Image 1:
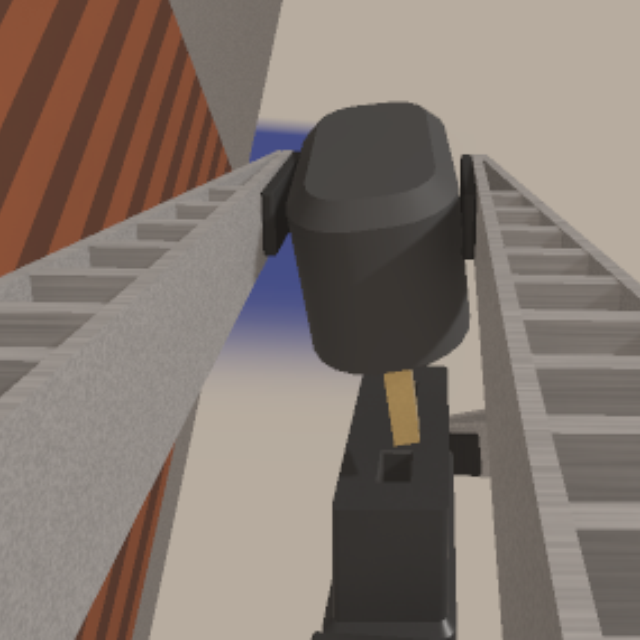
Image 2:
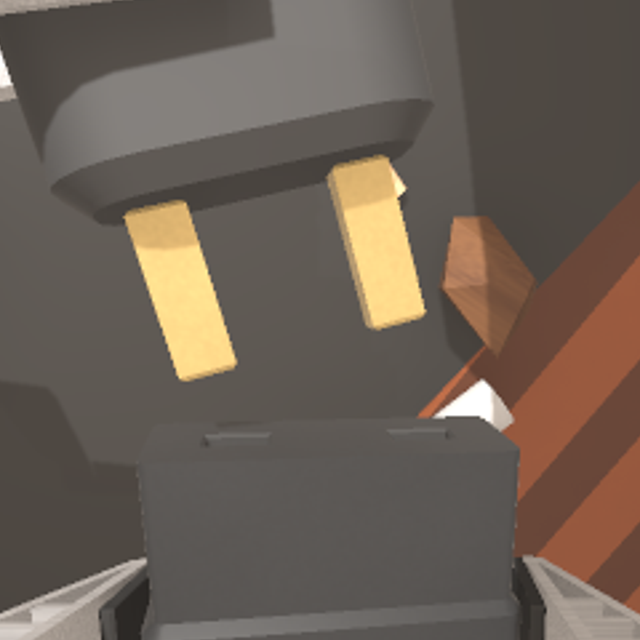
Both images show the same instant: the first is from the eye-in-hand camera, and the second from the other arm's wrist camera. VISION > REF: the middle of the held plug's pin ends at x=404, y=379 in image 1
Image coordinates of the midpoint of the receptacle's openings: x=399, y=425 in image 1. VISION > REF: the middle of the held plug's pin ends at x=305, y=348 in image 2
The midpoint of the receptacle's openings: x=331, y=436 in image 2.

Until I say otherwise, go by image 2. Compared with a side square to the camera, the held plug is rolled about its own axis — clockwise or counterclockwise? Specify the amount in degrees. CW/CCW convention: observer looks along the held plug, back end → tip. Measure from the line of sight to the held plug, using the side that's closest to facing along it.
7° counterclockwise
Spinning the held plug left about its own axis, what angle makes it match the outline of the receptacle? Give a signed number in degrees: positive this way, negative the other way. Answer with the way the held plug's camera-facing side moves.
5
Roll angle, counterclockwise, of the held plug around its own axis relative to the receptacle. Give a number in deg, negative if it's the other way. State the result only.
5
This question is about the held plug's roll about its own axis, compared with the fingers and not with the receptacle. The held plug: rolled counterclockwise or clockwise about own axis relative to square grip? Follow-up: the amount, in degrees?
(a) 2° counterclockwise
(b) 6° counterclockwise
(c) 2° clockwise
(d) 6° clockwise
b
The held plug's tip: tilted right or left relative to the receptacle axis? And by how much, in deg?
15° right
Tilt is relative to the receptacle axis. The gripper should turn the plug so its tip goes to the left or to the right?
So the tip goes to the left.
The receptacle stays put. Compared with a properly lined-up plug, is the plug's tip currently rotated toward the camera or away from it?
The tip is rotated 5° toward the camera.
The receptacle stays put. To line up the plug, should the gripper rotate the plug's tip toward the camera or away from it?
Rotate the tip 5° away from the camera.
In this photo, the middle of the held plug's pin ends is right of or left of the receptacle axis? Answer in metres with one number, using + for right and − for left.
-0.0028
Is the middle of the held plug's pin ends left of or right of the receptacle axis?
Left
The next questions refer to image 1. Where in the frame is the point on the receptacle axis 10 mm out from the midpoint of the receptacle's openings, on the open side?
x=400, y=374
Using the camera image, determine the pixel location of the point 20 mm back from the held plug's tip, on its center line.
x=391, y=286
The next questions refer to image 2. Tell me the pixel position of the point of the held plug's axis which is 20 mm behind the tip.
x=251, y=162
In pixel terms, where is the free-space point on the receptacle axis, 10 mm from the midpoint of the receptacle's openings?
x=329, y=352
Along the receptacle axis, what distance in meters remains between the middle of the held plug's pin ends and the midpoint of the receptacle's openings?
0.0106 m
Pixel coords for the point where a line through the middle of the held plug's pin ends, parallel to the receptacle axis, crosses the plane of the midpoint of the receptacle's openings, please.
x=307, y=439
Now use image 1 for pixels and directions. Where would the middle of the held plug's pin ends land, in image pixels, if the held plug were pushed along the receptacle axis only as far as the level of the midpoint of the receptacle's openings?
x=403, y=434
